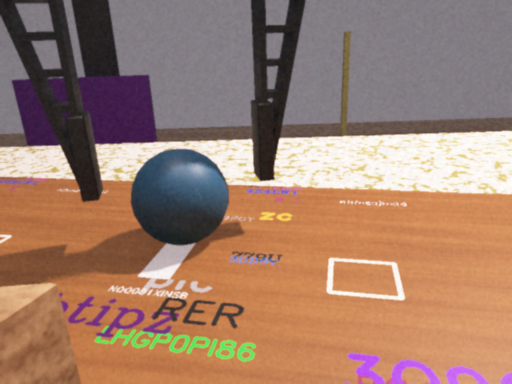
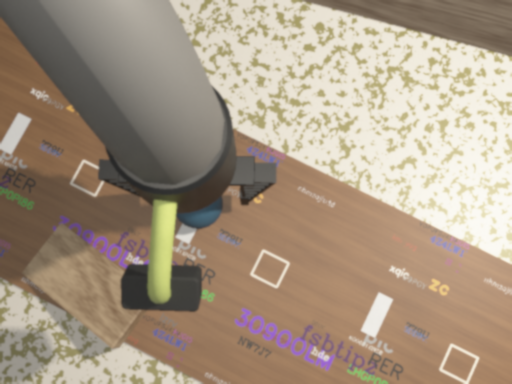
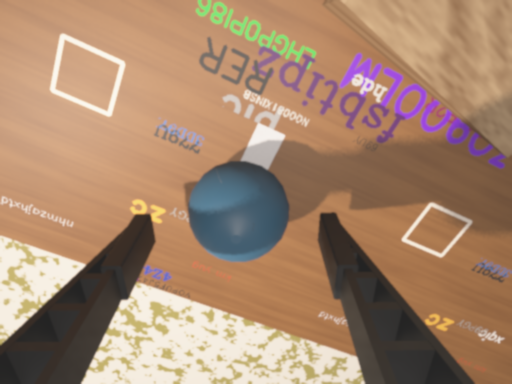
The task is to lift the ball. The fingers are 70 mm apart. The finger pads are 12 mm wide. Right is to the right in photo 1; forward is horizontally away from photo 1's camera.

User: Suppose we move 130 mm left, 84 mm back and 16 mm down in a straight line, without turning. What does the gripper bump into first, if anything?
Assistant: The ball
